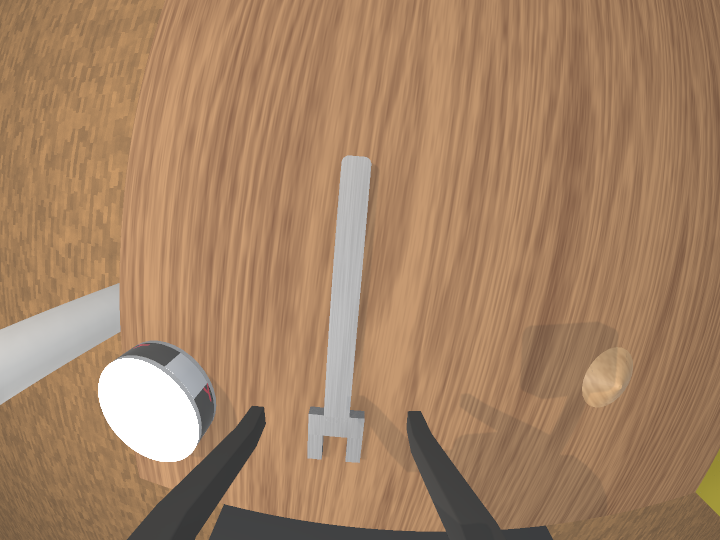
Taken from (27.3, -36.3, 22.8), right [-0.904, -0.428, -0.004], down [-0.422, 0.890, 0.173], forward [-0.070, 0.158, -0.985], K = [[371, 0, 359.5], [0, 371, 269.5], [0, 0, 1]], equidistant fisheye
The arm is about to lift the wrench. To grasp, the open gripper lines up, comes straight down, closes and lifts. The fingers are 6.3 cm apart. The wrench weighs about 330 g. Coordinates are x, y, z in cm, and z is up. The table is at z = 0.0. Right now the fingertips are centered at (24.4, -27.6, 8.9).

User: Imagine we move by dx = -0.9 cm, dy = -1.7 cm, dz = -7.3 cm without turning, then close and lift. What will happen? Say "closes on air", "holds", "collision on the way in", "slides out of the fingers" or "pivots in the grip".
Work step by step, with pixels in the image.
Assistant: Open fingertips: (316, 336) and (419, 337)
Their height above the table: 1.6 cm
Way in: clear.
Between the pads: nothing. They close 0.5 cm short of it.
Answer: closes on air

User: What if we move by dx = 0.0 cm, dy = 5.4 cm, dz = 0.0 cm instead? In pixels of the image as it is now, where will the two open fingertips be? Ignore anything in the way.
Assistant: (233, 488) and (354, 498)

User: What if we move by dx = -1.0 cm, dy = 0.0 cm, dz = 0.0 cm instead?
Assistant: (286, 425) and (427, 427)

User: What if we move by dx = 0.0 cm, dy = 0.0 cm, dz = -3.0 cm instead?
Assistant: (278, 385) and (400, 389)

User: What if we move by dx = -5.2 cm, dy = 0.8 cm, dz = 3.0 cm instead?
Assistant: (361, 513) and (507, 503)

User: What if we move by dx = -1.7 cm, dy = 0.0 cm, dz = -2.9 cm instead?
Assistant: (308, 399) and (429, 400)

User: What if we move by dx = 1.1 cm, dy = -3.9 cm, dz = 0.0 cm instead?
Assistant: (273, 334) and (428, 337)

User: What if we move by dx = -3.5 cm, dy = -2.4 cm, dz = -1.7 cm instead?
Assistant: (360, 387) and (488, 384)

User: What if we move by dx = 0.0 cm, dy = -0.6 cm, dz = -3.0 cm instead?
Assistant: (282, 376) and (405, 379)
